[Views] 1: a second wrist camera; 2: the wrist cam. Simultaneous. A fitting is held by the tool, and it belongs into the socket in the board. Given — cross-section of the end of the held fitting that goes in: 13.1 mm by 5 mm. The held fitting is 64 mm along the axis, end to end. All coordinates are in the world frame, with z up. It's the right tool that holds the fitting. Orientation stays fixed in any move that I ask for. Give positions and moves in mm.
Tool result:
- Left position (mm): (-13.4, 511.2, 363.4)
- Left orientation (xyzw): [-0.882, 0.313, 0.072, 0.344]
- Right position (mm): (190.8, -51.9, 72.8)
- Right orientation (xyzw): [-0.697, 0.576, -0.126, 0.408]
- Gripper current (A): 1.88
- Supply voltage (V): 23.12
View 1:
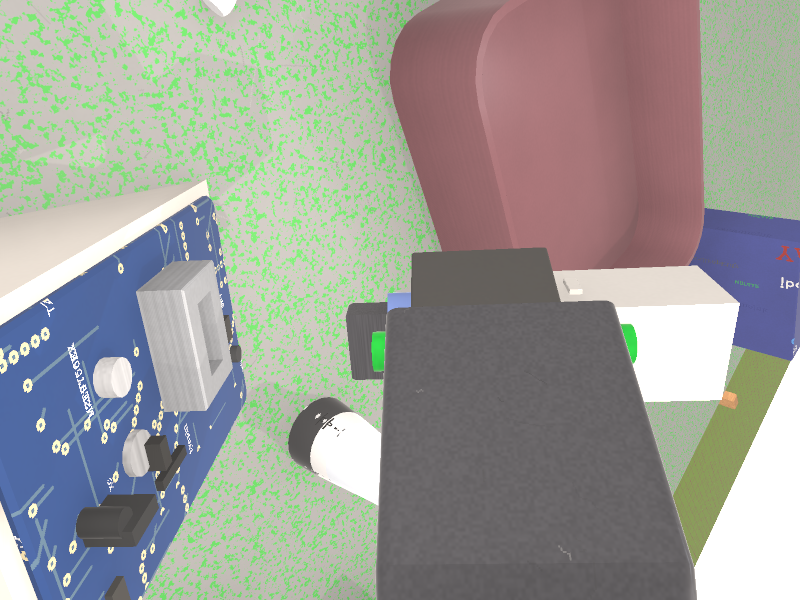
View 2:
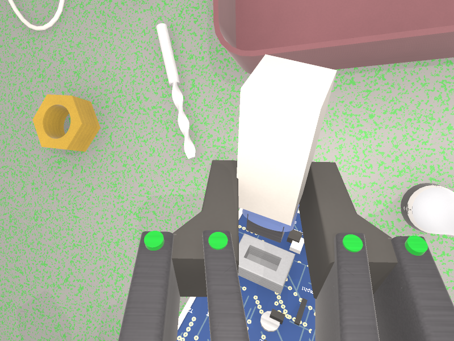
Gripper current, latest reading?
1.88 A

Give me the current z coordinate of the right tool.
72.8 mm

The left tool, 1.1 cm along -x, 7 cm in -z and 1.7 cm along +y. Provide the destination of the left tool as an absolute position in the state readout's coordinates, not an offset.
(-24.4, 528.2, 293.4)
